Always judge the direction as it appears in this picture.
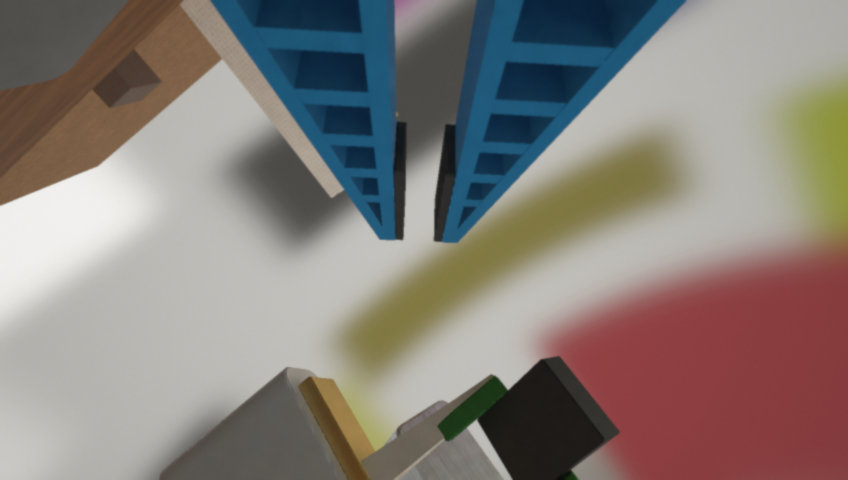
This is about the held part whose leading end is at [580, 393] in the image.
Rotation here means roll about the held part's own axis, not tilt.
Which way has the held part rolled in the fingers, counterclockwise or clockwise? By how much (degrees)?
10° clockwise

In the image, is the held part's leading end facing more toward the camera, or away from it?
toward

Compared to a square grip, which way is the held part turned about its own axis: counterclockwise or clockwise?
clockwise
